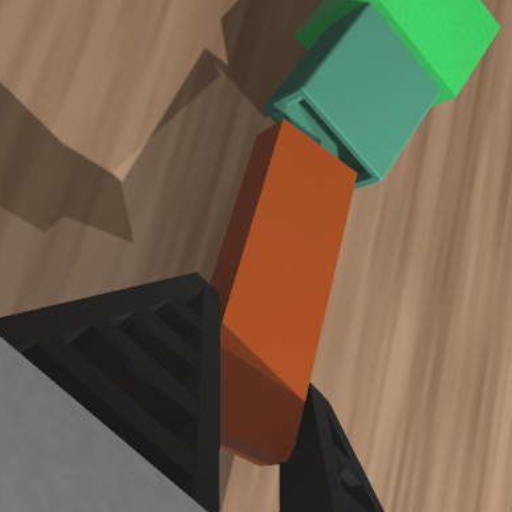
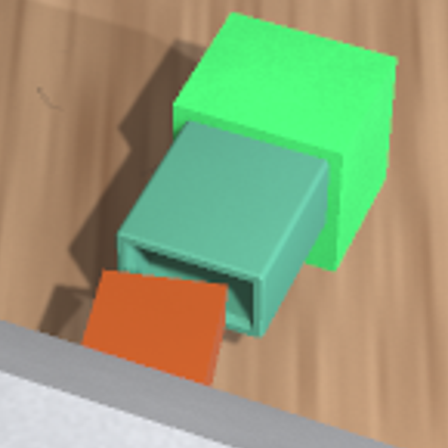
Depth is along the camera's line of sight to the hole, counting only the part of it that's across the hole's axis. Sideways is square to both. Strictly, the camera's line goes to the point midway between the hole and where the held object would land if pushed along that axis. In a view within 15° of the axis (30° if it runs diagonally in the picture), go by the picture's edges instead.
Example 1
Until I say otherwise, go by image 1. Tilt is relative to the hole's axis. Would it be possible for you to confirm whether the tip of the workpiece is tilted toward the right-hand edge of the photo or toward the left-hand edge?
It is tilted toward the left-hand edge.
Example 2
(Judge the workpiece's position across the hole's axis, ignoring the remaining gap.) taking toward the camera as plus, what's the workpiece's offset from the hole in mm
+2.1 mm
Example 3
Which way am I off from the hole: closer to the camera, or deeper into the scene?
Closer to the camera.
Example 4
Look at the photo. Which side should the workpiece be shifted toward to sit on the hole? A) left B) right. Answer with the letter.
B
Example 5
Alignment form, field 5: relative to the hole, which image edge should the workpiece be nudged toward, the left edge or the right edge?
Right edge
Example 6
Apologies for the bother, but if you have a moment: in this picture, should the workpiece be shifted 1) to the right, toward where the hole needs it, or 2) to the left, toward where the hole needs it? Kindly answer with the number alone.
1
